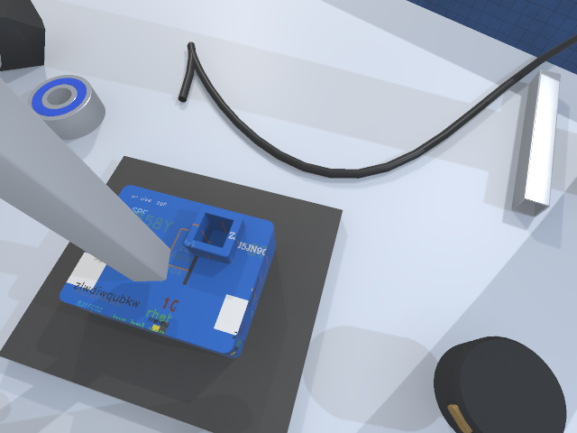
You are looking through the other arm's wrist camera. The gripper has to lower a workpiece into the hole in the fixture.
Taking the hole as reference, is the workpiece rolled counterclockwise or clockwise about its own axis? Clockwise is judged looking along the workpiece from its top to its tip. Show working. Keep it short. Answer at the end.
Across its tip, its midline runs from (149, 281) to (154, 249)
Matched to the hole, that would run from (144, 280) to (159, 249)
So it's rolled about 17° counterclockwise
=> counterclockwise
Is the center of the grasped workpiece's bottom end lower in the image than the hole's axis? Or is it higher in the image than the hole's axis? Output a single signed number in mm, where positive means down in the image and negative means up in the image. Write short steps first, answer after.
Tip at (152, 264), hole at (213, 229)
Gap along the axis ≈ 5.5 mm
Pushed straight in, it lands at (156, 268)
Its miss has a component of 39.1 px down in the image
Scale that way ≈ 1.99 px/mm
Offset = 39.1 / 1.99 = 19.6 mm
=> 19.6
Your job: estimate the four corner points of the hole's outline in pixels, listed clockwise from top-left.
(205, 212), (234, 220), (222, 247), (192, 239)
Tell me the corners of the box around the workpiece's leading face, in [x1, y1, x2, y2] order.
[132, 248, 170, 281]
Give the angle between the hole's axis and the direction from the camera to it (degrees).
28 degrees
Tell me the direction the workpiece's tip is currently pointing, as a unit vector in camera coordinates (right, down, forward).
[0.06, 0.46, 0.89]
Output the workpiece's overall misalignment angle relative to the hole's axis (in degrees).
3 degrees
